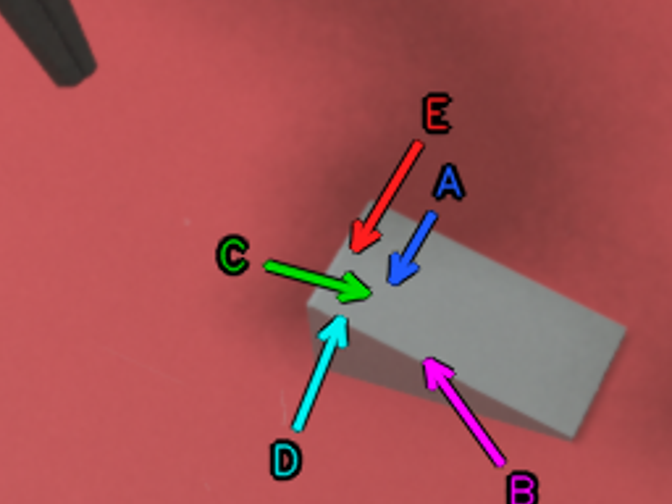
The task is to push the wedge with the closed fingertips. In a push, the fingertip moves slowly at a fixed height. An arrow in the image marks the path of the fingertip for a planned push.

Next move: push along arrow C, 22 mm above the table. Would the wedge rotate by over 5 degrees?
No.
